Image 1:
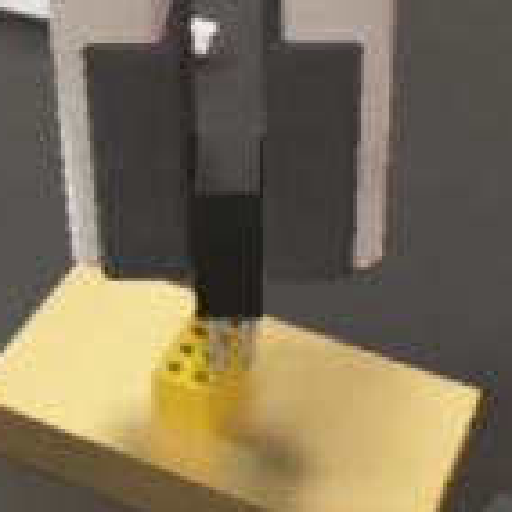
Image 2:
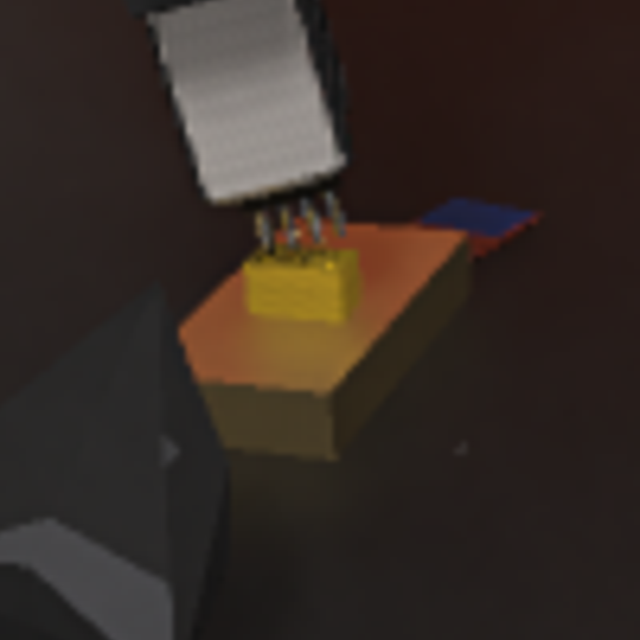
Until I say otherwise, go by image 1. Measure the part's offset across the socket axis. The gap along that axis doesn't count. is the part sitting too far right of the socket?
yes

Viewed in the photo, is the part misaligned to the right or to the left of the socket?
Right

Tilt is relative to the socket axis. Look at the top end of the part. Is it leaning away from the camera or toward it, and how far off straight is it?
Away from the camera, 12 degrees

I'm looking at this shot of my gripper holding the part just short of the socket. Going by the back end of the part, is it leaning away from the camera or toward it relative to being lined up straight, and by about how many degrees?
Away from the camera, 12°

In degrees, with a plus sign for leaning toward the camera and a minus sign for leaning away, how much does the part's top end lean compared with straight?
-12°

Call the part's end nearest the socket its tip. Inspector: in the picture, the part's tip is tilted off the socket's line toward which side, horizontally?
Right

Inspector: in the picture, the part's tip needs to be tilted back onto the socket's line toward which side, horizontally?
Left

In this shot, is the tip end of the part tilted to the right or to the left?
It's tilted to the right.

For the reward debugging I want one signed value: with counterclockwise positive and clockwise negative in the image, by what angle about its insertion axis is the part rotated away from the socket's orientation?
23°
